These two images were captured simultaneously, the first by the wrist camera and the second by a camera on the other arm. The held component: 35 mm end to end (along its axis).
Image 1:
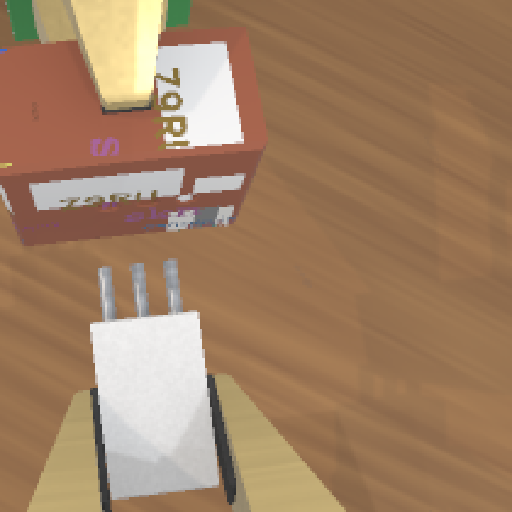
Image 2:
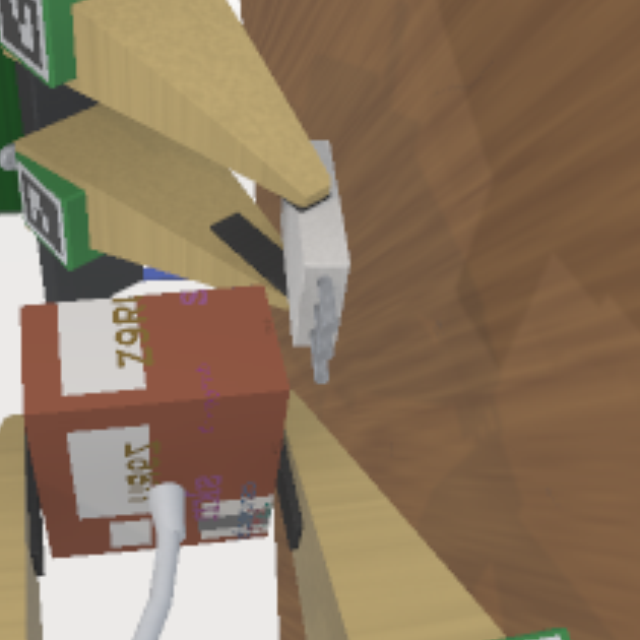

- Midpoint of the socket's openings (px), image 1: (147, 203)
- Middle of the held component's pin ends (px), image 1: (136, 264)
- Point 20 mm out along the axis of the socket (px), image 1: (167, 358)
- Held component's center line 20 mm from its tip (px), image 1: (152, 394)
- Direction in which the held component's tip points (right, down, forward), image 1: [-0.12, -0.99, 0.11]
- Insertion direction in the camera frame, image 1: [-0.13, -0.96, 0.23]
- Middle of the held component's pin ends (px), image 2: (326, 354)
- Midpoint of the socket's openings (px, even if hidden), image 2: (151, 386)
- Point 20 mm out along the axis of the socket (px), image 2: (136, 274)
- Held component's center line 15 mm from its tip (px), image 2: (316, 272)
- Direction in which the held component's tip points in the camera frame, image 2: [-0.02, 0.73, -0.68]
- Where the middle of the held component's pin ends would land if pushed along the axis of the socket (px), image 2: (328, 363)
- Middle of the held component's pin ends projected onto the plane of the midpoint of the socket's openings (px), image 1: (135, 255)
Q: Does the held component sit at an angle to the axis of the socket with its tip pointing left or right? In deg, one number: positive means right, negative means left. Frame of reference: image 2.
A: -7
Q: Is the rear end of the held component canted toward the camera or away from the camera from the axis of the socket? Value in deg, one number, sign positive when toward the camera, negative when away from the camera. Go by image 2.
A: -1
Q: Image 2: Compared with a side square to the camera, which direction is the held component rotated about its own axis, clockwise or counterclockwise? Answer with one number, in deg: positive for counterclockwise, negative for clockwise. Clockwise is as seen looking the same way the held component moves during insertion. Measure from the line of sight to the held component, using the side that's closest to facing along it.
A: +11
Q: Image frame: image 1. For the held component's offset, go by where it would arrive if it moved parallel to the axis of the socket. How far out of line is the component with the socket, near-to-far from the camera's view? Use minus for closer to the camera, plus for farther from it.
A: +23 mm
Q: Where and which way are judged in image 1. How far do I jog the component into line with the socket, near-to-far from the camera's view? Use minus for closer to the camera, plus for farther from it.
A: -23 mm
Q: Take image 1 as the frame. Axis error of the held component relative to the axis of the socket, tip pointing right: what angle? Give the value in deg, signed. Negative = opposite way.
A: 0
